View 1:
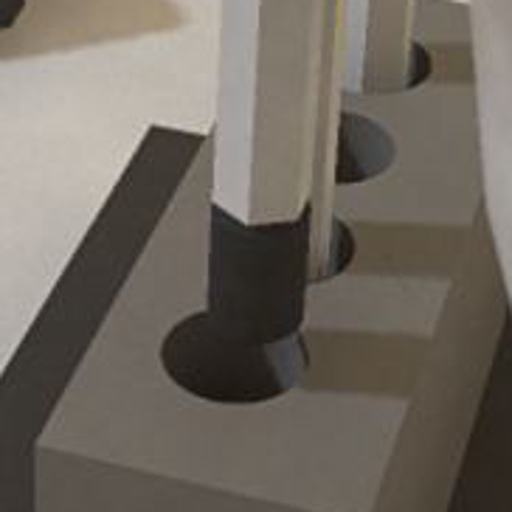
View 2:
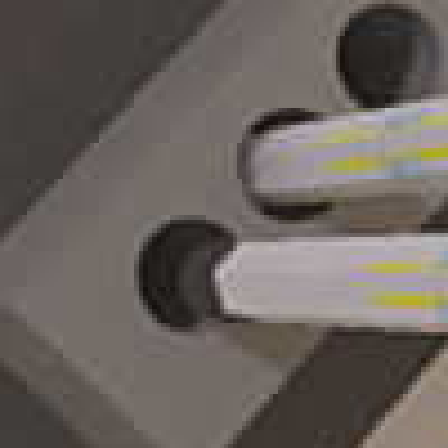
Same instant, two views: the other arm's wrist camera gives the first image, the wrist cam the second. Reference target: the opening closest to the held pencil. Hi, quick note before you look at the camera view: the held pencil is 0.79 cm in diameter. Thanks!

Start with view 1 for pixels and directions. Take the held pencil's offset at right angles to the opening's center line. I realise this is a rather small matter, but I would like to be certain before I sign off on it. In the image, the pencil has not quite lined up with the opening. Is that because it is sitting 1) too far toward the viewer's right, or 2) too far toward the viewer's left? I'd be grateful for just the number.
1
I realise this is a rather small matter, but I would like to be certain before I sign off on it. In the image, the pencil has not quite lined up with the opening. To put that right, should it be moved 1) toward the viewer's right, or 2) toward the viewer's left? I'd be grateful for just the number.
2
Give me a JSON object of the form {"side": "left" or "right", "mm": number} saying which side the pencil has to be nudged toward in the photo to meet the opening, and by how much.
{"side": "left", "mm": 1.5}
